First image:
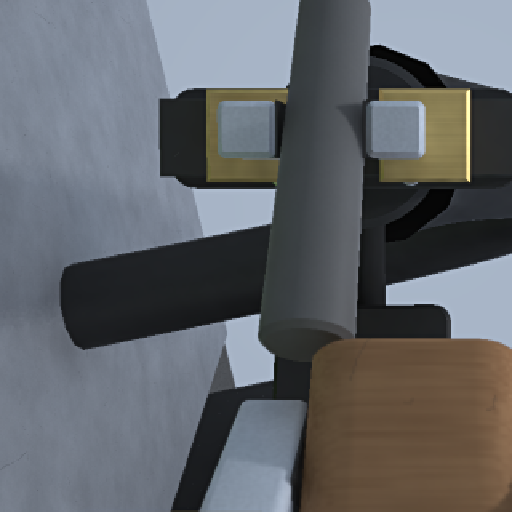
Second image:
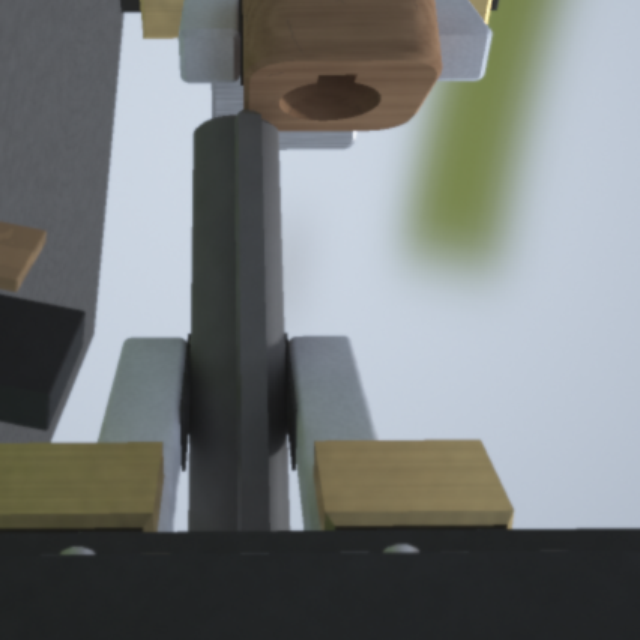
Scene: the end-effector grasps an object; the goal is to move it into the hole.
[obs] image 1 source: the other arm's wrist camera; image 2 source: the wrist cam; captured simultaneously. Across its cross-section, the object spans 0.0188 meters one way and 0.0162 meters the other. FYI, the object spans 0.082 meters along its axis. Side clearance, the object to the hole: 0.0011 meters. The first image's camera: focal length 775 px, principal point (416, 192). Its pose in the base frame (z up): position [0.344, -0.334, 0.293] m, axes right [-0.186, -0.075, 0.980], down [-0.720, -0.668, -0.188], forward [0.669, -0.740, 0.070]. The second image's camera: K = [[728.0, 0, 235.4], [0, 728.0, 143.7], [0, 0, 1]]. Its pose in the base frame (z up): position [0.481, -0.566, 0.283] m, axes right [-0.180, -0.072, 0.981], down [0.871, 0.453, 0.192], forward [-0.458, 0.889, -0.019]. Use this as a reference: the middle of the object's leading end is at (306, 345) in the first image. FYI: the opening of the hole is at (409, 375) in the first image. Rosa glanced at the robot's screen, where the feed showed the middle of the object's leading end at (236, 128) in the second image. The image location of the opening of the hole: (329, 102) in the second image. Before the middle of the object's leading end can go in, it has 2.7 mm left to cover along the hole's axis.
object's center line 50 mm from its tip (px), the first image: (325, 115)
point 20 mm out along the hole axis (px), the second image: (335, 208)
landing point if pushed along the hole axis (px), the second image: (235, 115)
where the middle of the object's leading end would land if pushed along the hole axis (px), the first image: (304, 361)

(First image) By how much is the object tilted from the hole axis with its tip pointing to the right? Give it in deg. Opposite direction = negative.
0

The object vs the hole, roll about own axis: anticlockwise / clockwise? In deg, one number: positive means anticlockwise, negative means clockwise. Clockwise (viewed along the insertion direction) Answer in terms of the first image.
-13

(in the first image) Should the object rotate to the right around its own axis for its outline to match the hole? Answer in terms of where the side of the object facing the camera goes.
yes

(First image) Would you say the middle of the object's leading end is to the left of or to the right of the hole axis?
left

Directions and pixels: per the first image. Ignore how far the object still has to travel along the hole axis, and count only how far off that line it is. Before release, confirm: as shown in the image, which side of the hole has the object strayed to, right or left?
Left

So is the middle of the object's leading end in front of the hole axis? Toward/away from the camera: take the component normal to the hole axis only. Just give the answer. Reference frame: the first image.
yes

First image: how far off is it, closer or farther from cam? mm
closer, 5 mm
